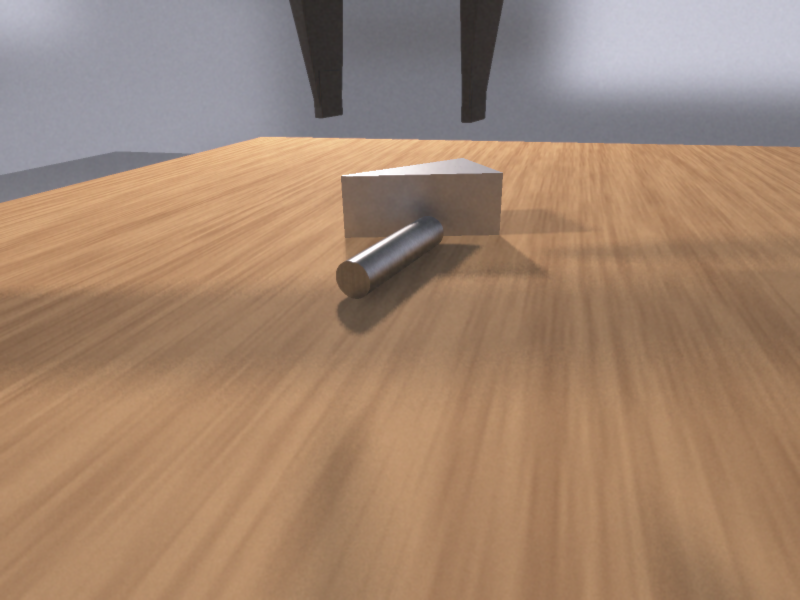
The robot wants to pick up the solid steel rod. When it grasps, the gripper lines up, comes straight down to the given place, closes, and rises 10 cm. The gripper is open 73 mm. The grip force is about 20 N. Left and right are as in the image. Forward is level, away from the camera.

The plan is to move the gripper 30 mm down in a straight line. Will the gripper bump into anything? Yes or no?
No
